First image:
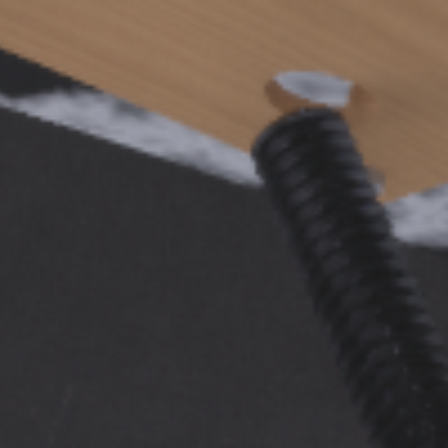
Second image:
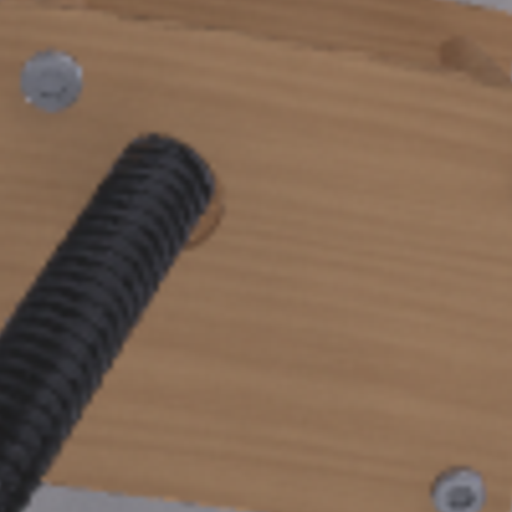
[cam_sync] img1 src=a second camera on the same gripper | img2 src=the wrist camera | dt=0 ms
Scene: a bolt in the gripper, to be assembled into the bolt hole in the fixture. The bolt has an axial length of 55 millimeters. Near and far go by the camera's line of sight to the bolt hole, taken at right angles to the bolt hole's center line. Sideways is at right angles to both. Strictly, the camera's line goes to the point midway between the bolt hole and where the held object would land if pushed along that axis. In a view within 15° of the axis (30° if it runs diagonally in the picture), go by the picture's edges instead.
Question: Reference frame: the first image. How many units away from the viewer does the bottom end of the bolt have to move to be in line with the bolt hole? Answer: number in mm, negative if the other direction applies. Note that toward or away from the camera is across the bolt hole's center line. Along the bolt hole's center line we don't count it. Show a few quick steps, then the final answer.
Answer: The first image: tip at [296, 135], bolt hole at [321, 100]
The second image: tip at [169, 172], bolt hole at [167, 201]
Let g be the gap along the axis, d the offset away from the first image's camera, and s the offset to the right in the first image
s ≈ -1.2 mm
In the first image it looks 3.1 mm out along the axis: 0.9 g + 0.44 d = 3.1
In the second image it looks -2.2 mm out along the axis: 0.32 g - 0.92 d + 0.23 s = -2.2
Solving: g = 2.1 mm, d = 2.8 mm
So: -2.8

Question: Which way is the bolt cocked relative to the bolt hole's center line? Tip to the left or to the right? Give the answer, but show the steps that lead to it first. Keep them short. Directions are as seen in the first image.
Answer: Tip at [296, 135]
20 mm back along its center line: [388, 348]
If it were straight, that would be at [237, 377]
The difference has a component of 138.9 px to the right
At about 13.6 px/mm, that's 138.9 / 13.6 = 10.2 mm
Its tail end leans asin(10.2 / 20) = 31° that way, so its tip points to the left
So: Left

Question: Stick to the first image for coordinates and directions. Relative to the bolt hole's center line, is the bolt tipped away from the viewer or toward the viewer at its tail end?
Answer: Toward
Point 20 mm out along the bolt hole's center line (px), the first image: [261, 342]
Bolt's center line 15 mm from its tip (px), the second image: [88, 298]
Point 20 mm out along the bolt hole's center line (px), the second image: [177, 294]
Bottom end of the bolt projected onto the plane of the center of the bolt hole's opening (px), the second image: [168, 164]
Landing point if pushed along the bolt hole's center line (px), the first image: [302, 112]

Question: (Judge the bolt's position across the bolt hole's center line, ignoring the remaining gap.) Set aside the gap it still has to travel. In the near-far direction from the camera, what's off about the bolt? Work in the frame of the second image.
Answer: It's too near the camera.

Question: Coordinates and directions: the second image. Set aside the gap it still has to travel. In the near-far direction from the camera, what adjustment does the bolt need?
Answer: Move it farther from the camera.

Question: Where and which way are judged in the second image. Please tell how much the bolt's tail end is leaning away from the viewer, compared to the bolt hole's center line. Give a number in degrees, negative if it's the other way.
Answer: 20

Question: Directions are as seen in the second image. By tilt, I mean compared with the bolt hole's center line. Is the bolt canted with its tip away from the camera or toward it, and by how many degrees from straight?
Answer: Tip toward the camera, 20°
